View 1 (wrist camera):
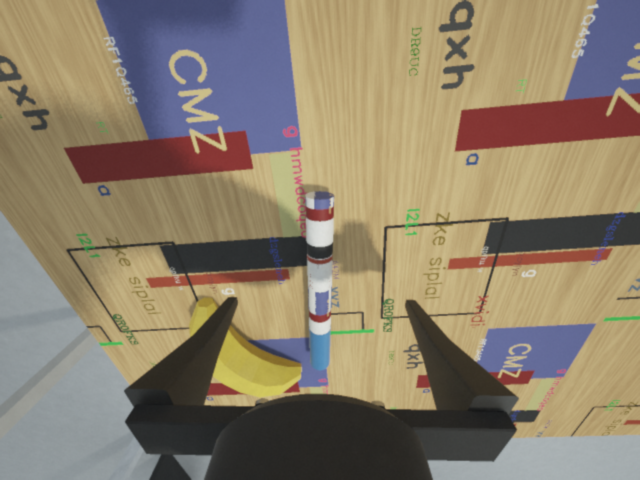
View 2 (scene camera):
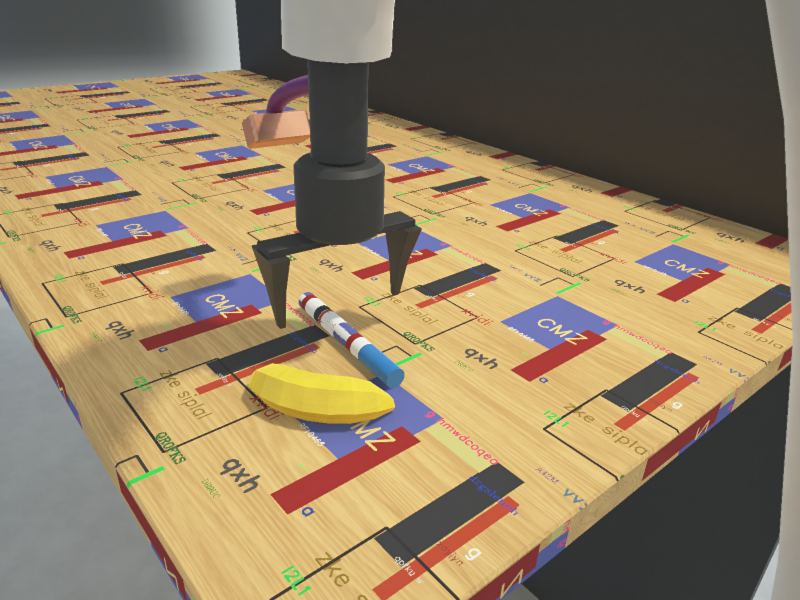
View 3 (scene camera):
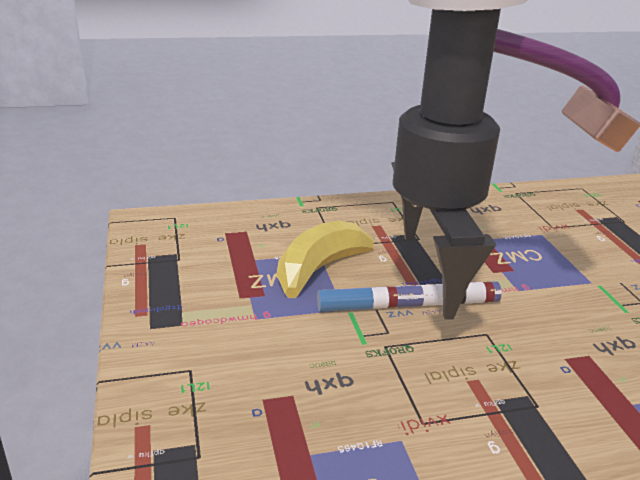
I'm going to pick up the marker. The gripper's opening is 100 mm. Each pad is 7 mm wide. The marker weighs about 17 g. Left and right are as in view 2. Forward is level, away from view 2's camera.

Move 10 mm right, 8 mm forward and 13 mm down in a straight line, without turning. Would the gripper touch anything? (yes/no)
no
